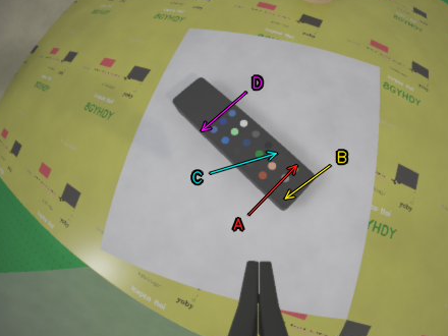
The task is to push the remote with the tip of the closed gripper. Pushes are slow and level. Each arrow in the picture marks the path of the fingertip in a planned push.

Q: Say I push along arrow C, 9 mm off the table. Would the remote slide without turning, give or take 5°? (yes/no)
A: no
